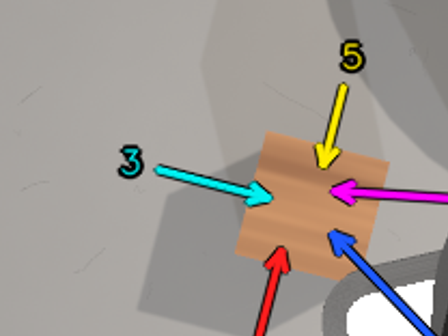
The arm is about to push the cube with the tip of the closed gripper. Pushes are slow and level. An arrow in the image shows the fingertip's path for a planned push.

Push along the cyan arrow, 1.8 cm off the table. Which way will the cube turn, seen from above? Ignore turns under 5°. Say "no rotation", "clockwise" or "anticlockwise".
no rotation
